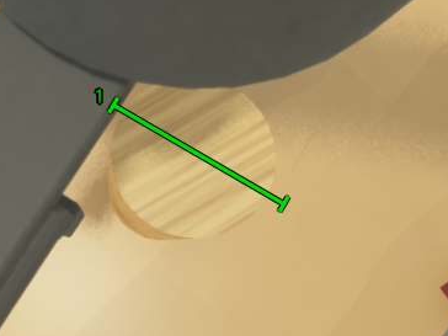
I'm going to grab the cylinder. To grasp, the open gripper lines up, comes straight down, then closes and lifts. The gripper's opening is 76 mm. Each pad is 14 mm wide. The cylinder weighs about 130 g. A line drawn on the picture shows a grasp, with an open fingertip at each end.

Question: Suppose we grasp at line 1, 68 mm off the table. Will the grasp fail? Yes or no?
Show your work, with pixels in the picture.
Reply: Open fingertips: [113, 105] and [283, 203]
Way in: clear.
The fingers overlap it by 21 mm from their tips.
Width at the pads: 56 mm
Once gripped, the pads press on it head-on.
Weight: about 130 g
Center of mass: [173, 174], 7 mm horizontally from the middle of where it's gripped
The pads can hold that.
Answer: No
